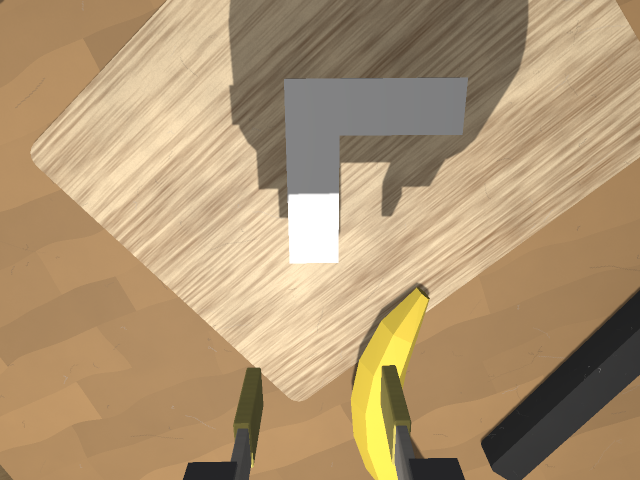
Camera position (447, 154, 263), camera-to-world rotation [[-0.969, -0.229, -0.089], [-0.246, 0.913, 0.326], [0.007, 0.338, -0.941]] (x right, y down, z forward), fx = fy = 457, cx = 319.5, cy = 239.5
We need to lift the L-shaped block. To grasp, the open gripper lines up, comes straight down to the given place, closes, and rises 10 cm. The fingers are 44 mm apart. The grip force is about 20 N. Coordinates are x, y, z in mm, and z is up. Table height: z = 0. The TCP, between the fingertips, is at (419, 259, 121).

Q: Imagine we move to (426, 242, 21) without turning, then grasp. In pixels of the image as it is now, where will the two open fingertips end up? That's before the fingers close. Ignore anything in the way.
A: (276, 246) and (354, 245)

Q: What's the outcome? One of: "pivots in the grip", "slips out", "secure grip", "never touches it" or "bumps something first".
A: secure grip

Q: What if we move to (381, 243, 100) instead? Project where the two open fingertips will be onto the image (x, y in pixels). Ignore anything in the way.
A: (366, 339) and (473, 337)

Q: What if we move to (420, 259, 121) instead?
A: (259, 386) and (378, 384)

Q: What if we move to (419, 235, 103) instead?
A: (280, 307) and (391, 305)

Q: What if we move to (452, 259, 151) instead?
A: (145, 426) and (290, 424)
